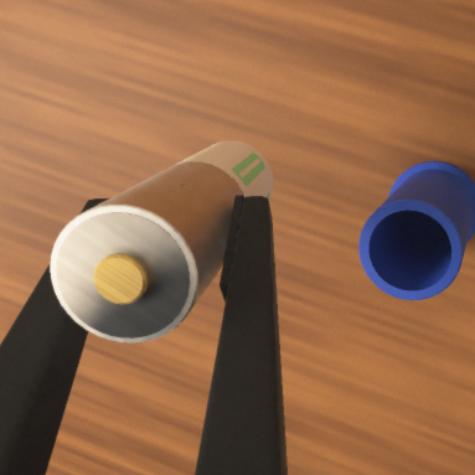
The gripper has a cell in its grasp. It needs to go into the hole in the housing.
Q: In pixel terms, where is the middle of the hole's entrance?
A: (409, 251)
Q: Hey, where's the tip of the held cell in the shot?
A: (233, 180)
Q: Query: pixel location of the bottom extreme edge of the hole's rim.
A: (409, 290)
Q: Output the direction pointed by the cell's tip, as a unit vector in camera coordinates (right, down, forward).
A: [0.00, -0.25, 0.97]
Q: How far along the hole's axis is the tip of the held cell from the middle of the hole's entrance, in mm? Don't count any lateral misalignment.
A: 4.1 mm
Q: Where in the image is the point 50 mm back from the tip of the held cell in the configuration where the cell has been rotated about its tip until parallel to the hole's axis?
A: (89, 237)
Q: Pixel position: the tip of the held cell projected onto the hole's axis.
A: (406, 256)
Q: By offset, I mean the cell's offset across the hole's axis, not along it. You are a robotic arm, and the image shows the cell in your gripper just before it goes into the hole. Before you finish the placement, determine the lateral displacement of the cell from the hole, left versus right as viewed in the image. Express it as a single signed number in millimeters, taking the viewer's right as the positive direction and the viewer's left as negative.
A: -39.9 mm
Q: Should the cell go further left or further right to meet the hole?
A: right
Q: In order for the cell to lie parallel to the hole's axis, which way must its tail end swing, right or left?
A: left
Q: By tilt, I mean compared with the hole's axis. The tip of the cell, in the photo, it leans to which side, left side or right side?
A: left
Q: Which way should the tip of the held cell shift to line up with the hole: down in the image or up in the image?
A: down
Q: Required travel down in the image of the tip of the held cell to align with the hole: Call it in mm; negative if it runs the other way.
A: 15.1
